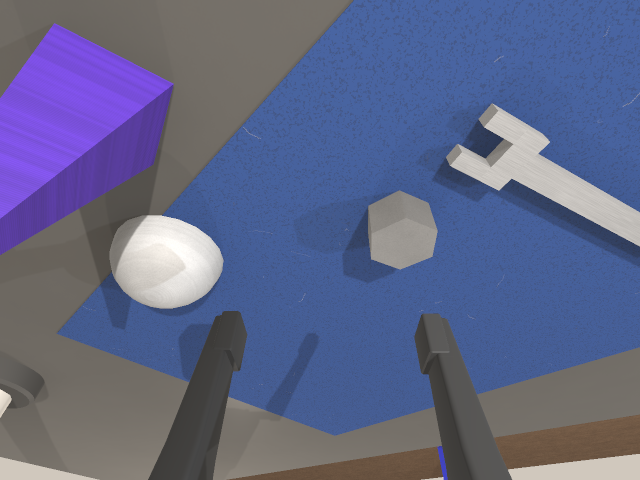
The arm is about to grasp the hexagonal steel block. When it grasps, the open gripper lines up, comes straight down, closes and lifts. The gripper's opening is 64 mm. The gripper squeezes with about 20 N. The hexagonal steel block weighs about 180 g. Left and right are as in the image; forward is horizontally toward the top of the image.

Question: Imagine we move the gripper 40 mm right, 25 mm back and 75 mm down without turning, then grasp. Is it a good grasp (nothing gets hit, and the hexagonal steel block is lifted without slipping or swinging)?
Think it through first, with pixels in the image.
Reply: Open fingertips: (343, 236) and (455, 236)
Their height above the table: 10 mm
Way in: clear.
The fingers overlap it by 14 mm from their tips.
Width at the pads: 33 mm
Once gripped, the pads press on it head-on.
Weight: about 180 g
Center of mass: (399, 230), 7 mm horizontally from the middle of where it's gripped
The pads can hold that.
Answer: Yes
